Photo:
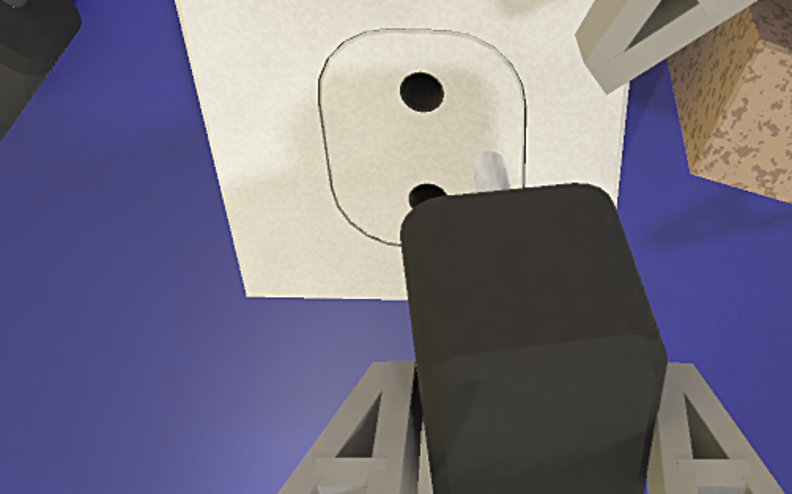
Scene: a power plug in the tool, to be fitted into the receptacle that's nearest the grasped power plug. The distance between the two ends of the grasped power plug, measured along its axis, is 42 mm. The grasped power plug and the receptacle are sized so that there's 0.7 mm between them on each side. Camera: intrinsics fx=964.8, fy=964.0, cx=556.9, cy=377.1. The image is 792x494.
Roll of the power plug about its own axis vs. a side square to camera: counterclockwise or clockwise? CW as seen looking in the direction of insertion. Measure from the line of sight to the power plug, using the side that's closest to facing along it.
clockwise
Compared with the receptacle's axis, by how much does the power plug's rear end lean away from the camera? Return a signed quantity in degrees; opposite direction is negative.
3.9
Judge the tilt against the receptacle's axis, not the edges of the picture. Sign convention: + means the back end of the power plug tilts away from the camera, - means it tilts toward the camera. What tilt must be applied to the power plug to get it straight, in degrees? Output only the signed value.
-3.9
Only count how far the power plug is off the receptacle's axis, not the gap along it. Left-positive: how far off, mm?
-10 mm
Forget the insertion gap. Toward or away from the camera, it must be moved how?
Away from the camera
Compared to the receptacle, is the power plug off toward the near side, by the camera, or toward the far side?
Toward the near side, 4 mm.
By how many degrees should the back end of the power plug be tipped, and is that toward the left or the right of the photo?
10.7°, toward the left.
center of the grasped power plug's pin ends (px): (489, 219)
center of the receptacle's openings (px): (425, 148)
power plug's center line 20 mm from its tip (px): (513, 326)
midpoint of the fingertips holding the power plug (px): (533, 386)
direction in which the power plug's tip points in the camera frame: [-0.19, -0.76, 0.62]
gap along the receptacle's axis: 22 mm
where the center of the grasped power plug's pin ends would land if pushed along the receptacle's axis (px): (494, 132)
